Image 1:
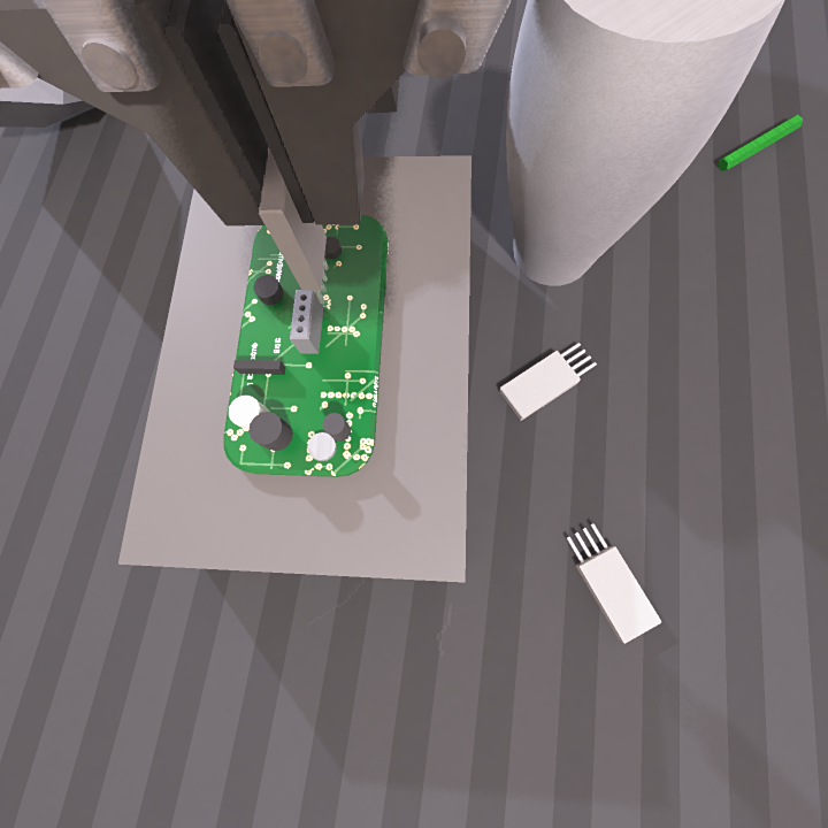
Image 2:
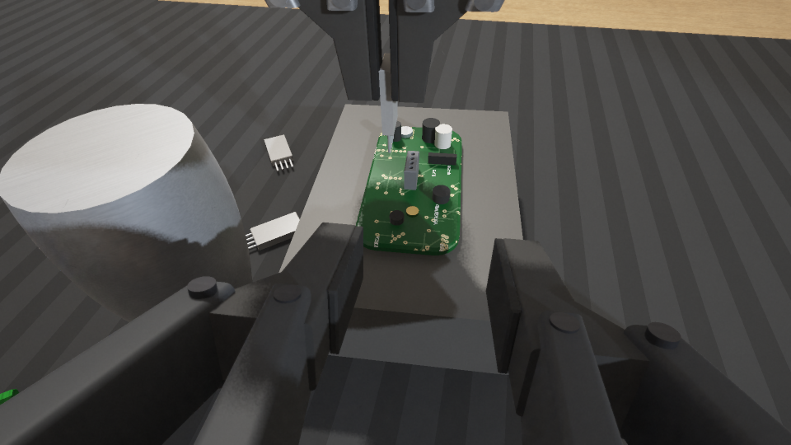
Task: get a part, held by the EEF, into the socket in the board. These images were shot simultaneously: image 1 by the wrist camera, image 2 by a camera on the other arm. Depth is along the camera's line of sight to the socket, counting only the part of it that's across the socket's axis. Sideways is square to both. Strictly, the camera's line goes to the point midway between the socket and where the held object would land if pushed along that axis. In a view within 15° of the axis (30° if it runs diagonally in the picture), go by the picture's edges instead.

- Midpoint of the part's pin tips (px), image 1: x=324, y=284
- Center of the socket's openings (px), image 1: x=301, y=313
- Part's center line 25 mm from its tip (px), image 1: x=283, y=195
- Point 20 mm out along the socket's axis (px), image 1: x=268, y=259
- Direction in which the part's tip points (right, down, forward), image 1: [0.06, 0.26, 0.96]
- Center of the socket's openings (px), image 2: x=411, y=160
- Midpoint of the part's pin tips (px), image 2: x=391, y=144
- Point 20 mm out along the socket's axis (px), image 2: x=412, y=109
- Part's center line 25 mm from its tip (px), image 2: x=388, y=73
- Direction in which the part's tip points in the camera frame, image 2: [0.02, 0.69, 0.73]
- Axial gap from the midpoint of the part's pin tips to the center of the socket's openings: 7.8 mm
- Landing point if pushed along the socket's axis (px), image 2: x=391, y=163
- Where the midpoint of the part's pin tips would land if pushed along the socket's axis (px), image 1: x=333, y=304
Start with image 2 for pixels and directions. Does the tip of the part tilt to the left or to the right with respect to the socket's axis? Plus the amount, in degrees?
0.0 degrees
